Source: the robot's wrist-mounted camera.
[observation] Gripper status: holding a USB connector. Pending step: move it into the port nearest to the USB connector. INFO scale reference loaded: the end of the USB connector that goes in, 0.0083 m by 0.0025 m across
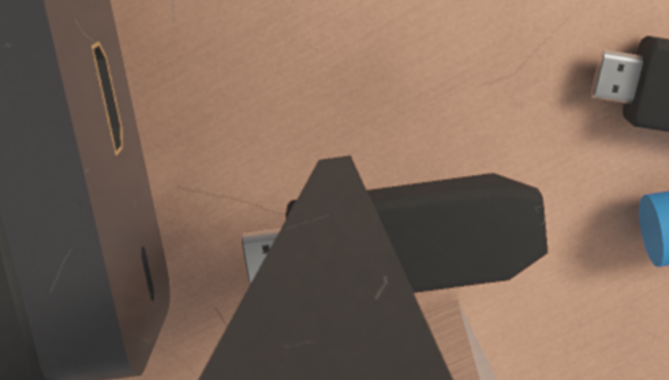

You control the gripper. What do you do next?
It's lined up and straight, so push it straight in.
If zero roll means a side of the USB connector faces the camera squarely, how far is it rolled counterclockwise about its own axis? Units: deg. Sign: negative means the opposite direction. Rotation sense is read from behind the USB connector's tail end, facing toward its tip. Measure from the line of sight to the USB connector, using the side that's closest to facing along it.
22
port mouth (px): [147, 273]
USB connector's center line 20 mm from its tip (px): [382, 242]
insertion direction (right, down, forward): [-0.99, 0.14, 0.04]
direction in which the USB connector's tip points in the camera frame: [-0.99, 0.14, 0.04]
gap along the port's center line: 14.6 mm
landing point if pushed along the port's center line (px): [148, 274]
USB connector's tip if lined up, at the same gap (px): [246, 260]
